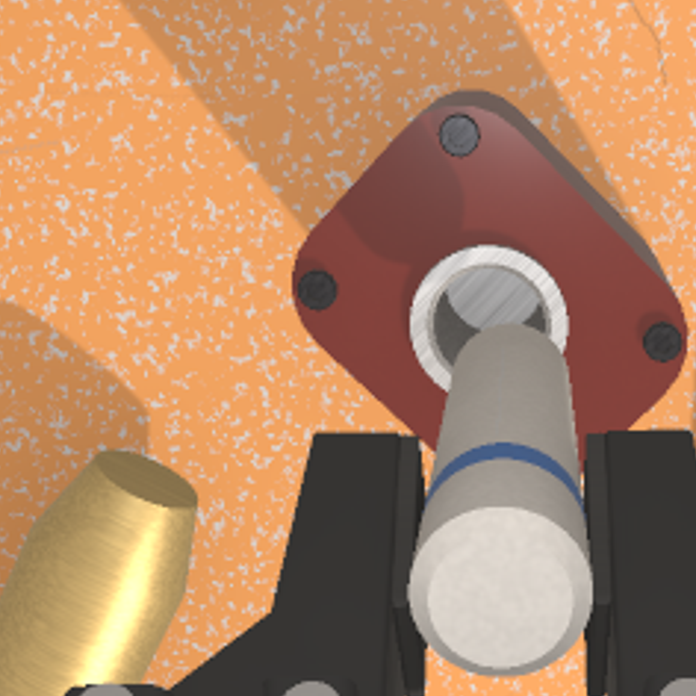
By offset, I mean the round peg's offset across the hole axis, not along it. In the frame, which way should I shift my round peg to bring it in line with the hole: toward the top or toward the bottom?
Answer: top

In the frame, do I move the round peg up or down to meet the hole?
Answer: up

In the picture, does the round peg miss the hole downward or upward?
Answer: It misses downward in the picture.

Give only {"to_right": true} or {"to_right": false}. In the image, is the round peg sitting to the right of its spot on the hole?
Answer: {"to_right": true}
